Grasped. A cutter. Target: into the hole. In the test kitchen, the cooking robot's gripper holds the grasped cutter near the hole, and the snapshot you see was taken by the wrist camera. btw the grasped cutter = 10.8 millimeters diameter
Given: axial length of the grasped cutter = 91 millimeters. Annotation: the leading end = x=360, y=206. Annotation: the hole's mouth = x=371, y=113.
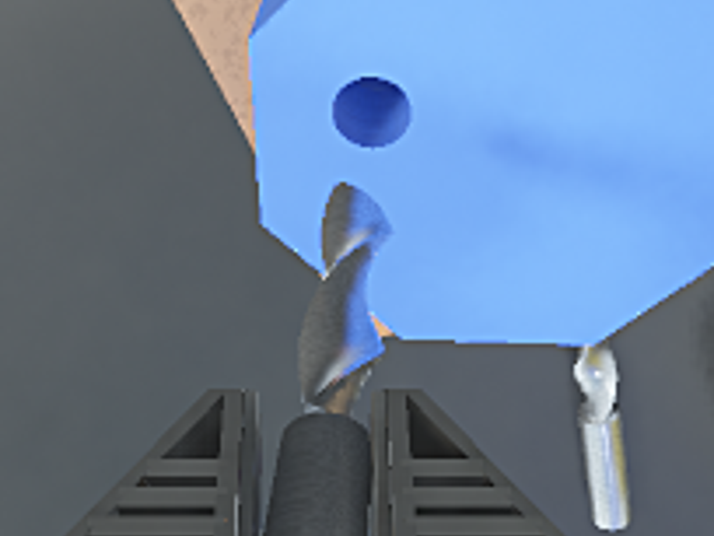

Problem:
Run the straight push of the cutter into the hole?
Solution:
Yes. It's lined up and straight, so push it straight in.

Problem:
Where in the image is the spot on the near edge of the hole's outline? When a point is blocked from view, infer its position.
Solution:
x=375, y=77

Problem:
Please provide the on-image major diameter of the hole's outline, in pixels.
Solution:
80 px

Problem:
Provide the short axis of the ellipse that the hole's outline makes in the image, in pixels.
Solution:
71 px

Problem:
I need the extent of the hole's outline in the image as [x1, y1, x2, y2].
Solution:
[331, 76, 411, 148]

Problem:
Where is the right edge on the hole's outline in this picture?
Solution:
x=411, y=117

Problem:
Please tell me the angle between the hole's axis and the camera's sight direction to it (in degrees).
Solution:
28°

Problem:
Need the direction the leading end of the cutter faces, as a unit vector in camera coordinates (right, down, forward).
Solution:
[0.11, -0.54, 0.84]

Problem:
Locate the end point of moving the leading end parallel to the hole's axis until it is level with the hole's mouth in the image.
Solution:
x=370, y=116
